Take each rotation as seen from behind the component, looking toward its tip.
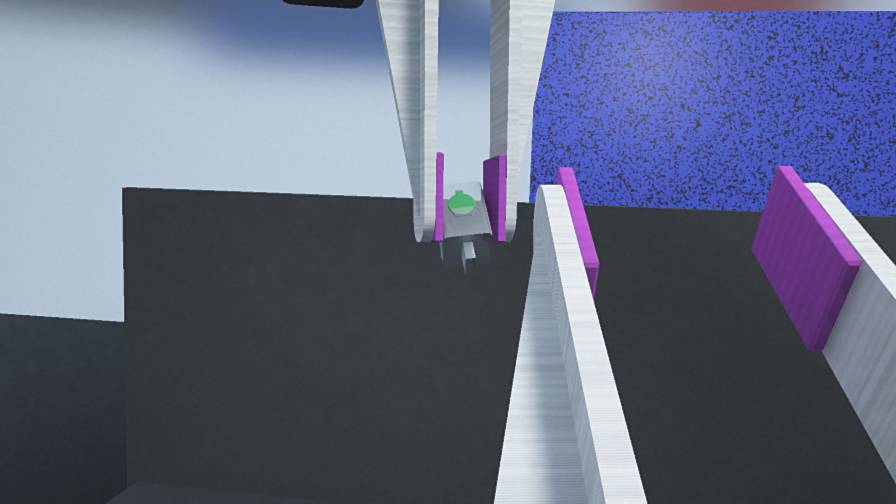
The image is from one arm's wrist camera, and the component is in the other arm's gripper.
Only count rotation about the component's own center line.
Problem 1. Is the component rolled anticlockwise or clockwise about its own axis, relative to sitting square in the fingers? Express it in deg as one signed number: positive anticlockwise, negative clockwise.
-11
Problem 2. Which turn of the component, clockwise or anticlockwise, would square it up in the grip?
Anticlockwise
